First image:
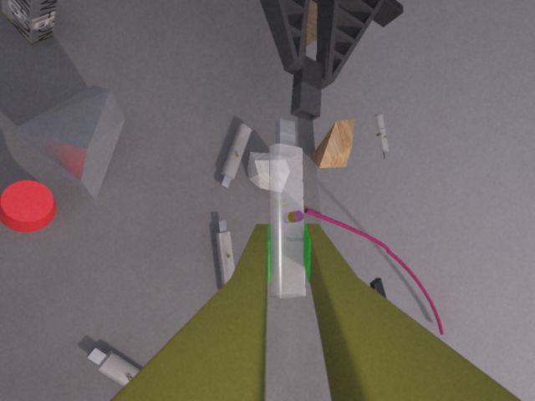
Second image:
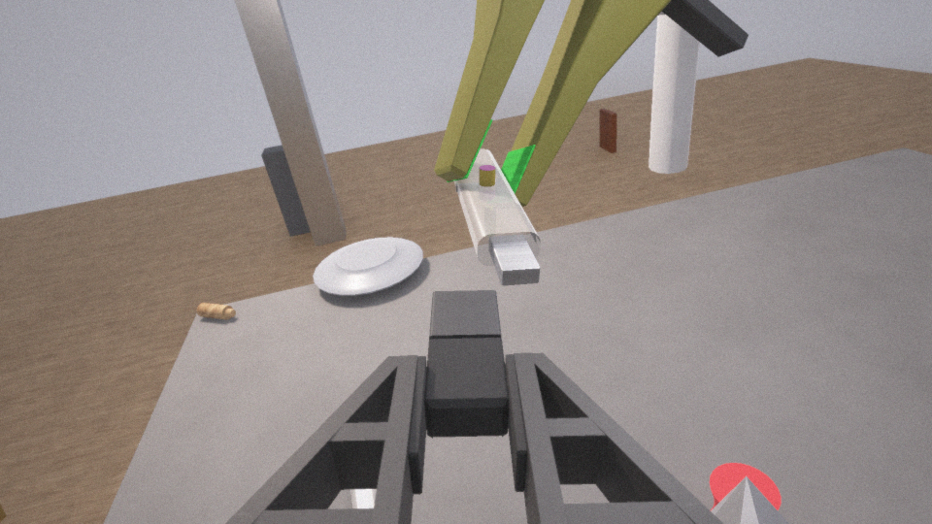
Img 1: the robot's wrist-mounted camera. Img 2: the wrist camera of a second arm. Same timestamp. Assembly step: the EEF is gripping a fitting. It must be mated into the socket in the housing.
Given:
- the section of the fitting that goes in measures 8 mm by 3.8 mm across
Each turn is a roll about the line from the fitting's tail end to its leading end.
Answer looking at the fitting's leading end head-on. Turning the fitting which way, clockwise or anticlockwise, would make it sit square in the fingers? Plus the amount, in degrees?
clockwise, 31 deg
